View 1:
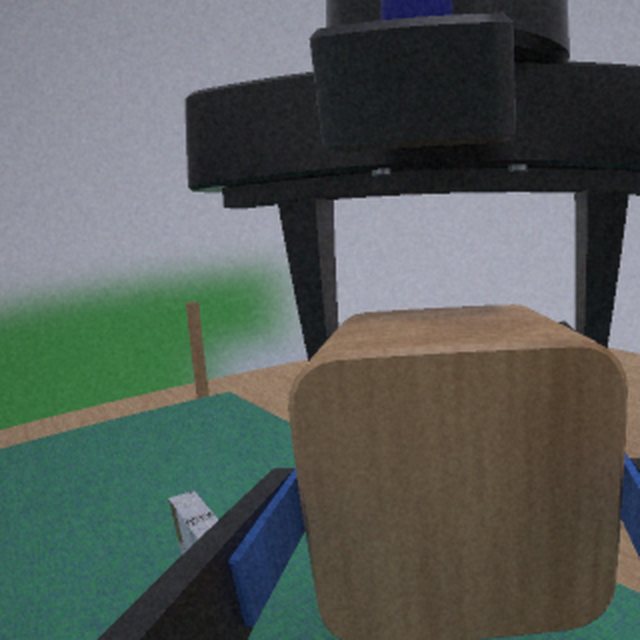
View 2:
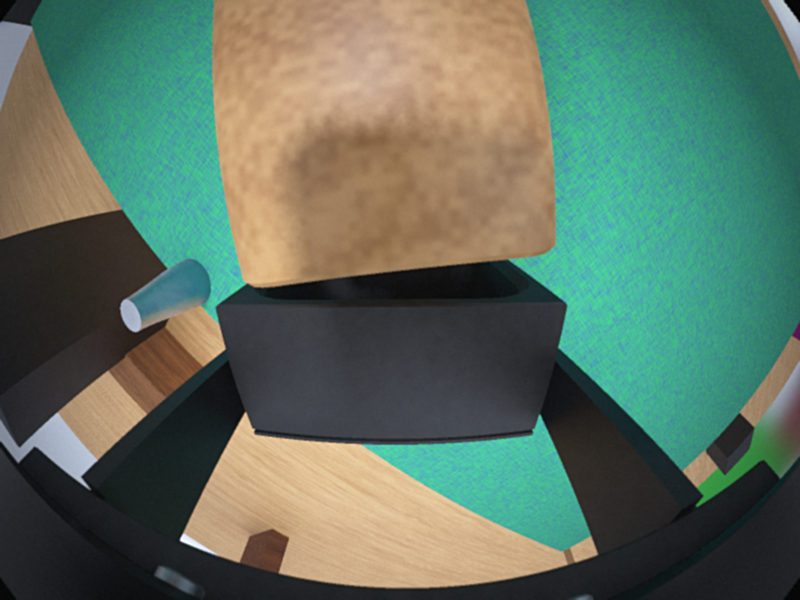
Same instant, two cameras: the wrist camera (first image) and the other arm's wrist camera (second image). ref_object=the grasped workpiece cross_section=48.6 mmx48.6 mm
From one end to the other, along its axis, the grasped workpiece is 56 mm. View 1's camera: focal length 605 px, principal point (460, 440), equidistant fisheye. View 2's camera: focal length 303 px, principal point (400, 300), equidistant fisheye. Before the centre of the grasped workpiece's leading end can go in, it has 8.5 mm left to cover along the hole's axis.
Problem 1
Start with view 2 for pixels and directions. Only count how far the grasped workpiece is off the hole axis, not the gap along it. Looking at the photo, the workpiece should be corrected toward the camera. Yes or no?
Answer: No

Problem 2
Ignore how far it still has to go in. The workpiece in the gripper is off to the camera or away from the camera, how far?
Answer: To the camera, 18.3 mm.

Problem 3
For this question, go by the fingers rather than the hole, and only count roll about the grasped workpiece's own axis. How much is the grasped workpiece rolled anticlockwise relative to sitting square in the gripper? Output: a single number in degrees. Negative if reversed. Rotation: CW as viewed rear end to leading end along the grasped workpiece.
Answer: 0.0

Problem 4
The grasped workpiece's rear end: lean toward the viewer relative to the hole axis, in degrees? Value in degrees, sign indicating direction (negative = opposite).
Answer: 0.7

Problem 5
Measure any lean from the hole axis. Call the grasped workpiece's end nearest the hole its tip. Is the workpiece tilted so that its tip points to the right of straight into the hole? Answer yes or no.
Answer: yes

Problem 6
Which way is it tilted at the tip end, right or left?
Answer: right
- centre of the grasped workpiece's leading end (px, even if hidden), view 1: (444, 411)
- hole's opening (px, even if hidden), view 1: (456, 469)
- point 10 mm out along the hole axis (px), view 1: (455, 485)
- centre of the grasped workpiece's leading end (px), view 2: (398, 238)
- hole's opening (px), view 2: (392, 259)
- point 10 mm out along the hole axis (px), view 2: (391, 221)
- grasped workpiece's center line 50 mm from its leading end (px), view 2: (369, 12)
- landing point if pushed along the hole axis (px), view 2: (398, 279)
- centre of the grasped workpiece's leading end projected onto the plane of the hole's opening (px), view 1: (446, 401)
